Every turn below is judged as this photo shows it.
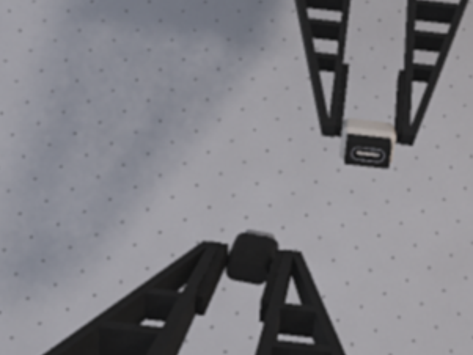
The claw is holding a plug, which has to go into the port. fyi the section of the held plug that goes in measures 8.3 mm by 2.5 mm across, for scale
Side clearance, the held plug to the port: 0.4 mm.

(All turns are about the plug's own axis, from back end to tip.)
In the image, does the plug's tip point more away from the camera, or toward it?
Away

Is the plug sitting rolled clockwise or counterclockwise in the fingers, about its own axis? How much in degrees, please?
Clockwise, 5.4°
